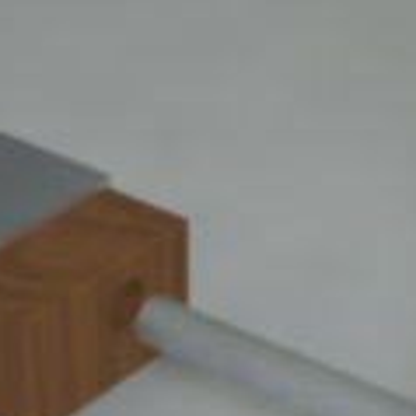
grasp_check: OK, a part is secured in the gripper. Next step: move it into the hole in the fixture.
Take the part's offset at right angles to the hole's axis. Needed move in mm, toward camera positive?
-4 mm
